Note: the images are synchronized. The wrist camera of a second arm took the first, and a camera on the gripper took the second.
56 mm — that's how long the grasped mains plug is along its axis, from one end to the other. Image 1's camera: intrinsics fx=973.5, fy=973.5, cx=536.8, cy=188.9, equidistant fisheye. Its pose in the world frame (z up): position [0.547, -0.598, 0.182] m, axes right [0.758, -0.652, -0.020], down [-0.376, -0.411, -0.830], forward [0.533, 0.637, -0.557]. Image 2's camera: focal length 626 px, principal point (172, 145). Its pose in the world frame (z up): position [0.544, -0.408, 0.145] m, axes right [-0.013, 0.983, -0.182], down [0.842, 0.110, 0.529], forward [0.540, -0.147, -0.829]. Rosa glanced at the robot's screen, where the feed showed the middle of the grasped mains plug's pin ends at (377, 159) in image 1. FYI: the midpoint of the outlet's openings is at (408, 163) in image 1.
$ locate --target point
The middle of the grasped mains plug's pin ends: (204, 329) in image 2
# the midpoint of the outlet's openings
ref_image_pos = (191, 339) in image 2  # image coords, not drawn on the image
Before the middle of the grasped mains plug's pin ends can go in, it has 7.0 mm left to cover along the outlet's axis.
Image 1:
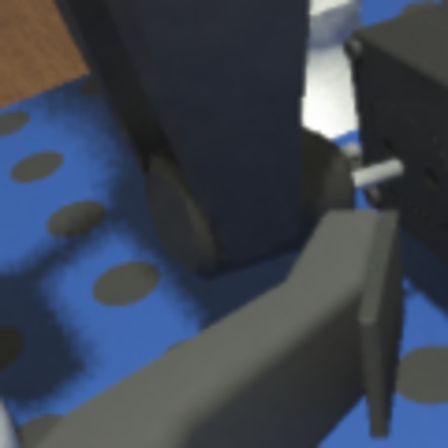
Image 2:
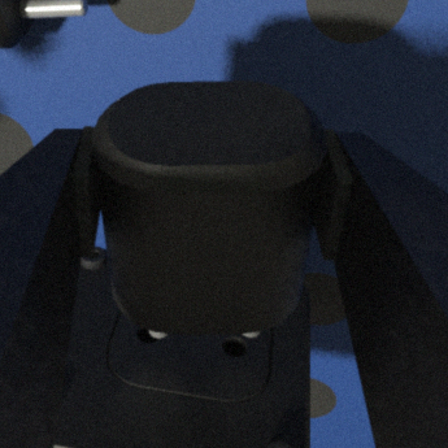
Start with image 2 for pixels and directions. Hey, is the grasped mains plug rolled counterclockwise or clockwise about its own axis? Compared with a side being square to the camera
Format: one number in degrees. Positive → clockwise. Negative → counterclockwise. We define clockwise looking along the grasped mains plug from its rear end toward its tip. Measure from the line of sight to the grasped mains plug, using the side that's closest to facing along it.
-2.9

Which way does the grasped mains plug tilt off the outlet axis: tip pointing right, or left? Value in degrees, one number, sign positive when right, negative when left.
1.5

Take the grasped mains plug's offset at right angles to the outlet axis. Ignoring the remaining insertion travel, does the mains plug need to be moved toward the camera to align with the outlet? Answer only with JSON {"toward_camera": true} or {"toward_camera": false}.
{"toward_camera": false}

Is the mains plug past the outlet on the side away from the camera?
No

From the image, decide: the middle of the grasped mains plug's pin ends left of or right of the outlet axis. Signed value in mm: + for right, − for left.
2.7

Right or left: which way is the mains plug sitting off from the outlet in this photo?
right

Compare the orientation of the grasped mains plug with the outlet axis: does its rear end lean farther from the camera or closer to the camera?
Closer

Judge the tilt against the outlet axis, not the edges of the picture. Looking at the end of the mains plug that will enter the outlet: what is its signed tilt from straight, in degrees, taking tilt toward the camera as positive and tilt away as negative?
-7.9°

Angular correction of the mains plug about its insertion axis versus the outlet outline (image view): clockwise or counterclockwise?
clockwise

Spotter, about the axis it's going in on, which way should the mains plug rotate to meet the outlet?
Clockwise
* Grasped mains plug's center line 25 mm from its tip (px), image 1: (289, 185)
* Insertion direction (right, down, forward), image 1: [0.76, -0.38, 0.53]
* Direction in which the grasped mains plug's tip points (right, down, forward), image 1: [0.75, -0.26, 0.61]
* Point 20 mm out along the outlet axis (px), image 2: (194, 273)
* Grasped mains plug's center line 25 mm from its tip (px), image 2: (206, 252)
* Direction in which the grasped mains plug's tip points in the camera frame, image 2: [0.02, 0.76, 0.65]
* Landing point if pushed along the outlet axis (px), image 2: (203, 352)
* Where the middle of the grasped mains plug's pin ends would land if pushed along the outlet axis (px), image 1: (401, 148)

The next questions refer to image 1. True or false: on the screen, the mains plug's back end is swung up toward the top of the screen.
True

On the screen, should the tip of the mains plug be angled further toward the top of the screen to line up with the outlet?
Yes
